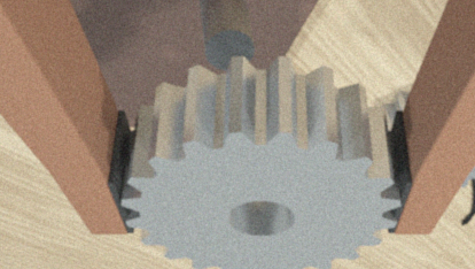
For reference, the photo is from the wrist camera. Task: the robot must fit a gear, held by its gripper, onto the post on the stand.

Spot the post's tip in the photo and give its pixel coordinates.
(229, 51)
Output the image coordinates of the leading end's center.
(261, 152)
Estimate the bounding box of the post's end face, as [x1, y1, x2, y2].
[205, 30, 254, 70]
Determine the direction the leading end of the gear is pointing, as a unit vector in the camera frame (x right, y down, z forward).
[0.00, -0.88, 0.47]
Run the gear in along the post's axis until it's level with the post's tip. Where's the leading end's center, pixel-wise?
(244, 46)
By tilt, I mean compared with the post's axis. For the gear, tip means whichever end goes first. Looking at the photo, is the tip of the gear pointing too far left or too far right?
It's pointing too far right.
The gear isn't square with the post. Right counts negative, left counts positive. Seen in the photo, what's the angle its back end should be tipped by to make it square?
-8°
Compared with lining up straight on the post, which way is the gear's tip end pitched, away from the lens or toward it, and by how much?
Toward the lens, 4°
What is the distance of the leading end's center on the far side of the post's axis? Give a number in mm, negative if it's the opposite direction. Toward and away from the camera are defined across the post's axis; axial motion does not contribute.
-0.7
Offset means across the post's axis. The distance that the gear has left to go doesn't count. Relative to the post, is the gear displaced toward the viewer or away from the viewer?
Toward the viewer
